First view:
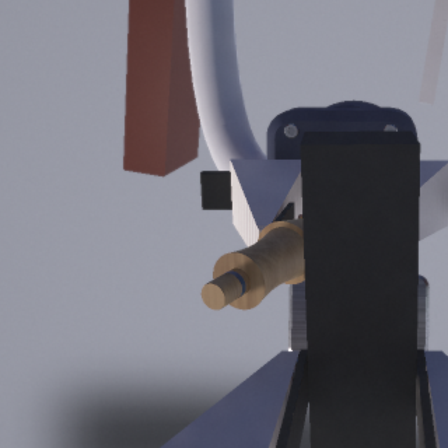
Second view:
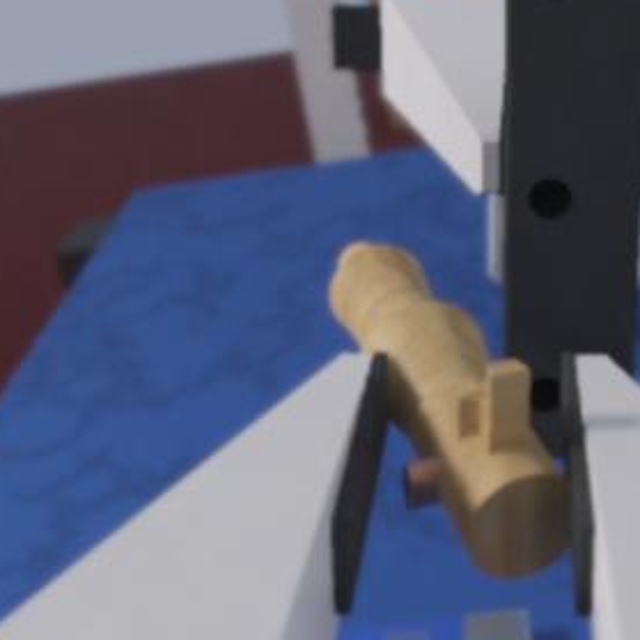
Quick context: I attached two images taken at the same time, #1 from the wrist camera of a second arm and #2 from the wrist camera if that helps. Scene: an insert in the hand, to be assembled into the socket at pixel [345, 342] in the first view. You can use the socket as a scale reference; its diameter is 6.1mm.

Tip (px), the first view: [212, 296]
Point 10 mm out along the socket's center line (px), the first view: [344, 323]
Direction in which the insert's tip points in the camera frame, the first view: [-0.38, 0.30, -0.87]
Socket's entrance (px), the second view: [550, 199]
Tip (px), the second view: [360, 261]
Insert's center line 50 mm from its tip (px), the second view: [483, 460]
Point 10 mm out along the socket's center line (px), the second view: [546, 226]
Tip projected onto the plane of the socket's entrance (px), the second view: [366, 249]
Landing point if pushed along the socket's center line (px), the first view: [209, 305]
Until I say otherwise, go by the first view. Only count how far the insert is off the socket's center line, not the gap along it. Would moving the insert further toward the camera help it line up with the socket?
No
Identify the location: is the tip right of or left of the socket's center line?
Left
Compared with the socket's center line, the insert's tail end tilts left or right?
Right
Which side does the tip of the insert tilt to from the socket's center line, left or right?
Left
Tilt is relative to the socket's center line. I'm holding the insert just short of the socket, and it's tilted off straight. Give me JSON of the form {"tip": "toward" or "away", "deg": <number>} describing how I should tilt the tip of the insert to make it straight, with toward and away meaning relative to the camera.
{"tip": "toward", "deg": 7}
